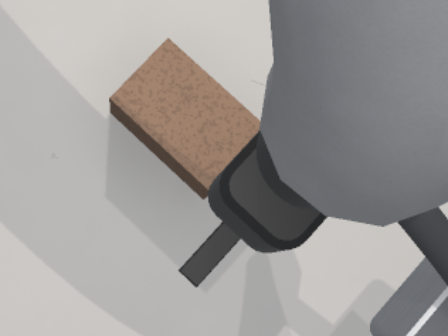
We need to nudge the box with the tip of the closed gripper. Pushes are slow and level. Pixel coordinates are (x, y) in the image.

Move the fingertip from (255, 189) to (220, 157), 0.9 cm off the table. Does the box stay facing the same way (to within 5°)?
Yes.
